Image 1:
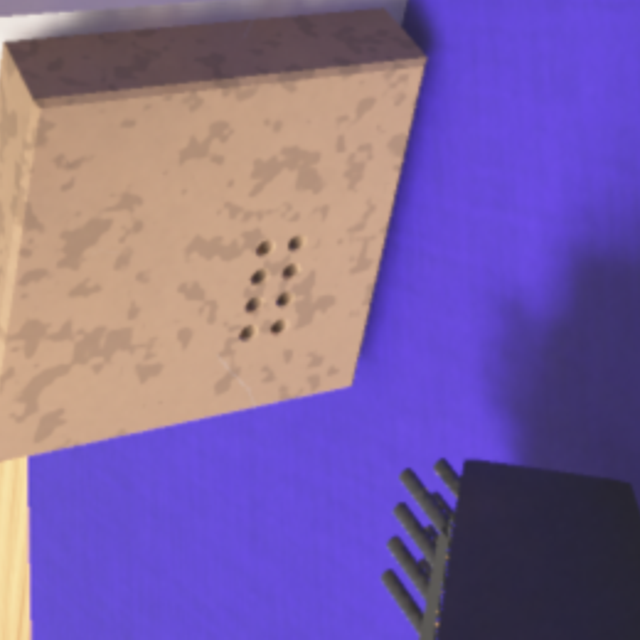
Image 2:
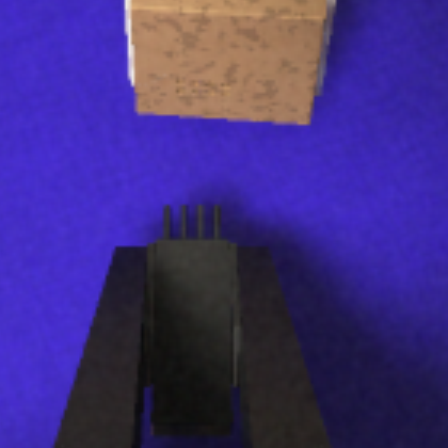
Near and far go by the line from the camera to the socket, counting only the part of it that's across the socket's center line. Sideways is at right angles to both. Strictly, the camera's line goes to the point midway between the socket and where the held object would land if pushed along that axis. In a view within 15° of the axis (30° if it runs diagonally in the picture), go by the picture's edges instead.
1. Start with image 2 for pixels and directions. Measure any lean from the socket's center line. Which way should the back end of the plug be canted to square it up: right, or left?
It should be canted left.

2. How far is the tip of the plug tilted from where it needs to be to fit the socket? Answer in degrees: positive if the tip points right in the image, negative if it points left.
-5°

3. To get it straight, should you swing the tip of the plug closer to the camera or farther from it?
farther
